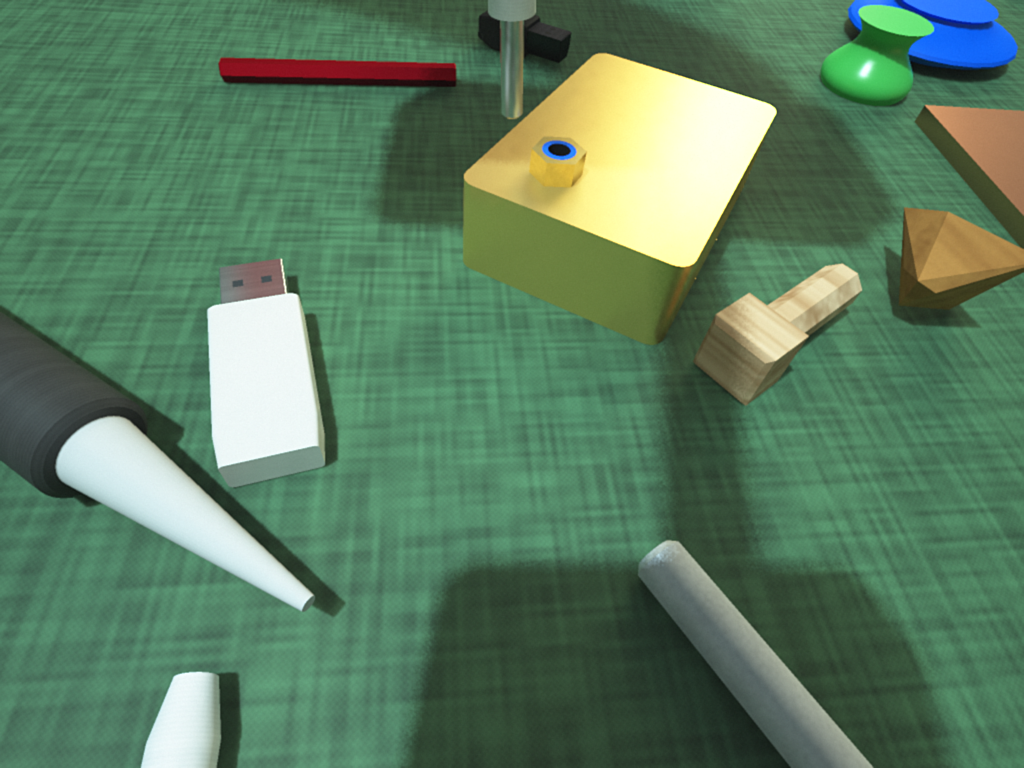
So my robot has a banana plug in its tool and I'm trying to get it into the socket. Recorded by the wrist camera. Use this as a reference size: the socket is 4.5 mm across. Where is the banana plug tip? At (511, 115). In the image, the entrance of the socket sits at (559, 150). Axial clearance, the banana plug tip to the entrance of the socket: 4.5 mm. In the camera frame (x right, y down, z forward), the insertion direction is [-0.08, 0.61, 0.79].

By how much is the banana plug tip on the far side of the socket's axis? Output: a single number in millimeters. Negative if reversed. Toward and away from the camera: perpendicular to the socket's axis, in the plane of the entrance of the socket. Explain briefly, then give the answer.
Bottom at (511, 115), socket at (559, 150)
Gap along the axis ≈ 4.5 mm
Pushed straight in, it lands at (510, 137)
Its miss has a component of 6.9 px to the far side
Scale that way ≈ 2.78 px/mm
Offset = 6.9 / 2.78 = 2.5 mm
Final answer: 2.5
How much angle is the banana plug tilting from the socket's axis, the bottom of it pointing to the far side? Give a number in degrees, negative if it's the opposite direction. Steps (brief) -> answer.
Bottom at (511, 115)
10 mm back along its center line: (511, 60)
If it were straight, that would be at (516, 61)
The difference has a component of 0.3 px to the near side
At about 2.6 px/mm, that's 0.3 / 2.6 = 0.1 mm
Its back end leans asin(0.1 / 10) = 1° that way, so its bottom points to the far side
Final answer: 1
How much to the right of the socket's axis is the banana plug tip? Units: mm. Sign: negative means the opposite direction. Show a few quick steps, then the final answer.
Bottom at (511, 115), socket at (559, 150)
Gap along the axis ≈ 4.5 mm
Pushed straight in, it lands at (510, 137)
Its miss has a component of 50.2 px left
Scale that way ≈ 5.12 px/mm
Offset = 50.2 / 5.12 = 9.8 mm
Final answer: -9.8
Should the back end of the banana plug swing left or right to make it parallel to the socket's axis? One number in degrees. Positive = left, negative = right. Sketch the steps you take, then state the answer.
Bottom at (511, 115)
10 mm back along its center line: (511, 60)
If it were straight, that would be at (516, 61)
The difference has a component of 4.2 px left
At about 5.64 px/mm, that's 4.2 / 5.64 = 0.7 mm
Its back end leans asin(0.7 / 10) = 4° that way, so its bottom points right
Final answer: -4
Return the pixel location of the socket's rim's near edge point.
(558, 156)
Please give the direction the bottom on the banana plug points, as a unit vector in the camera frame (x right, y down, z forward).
[0.00, 0.61, 0.80]
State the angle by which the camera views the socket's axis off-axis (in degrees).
60
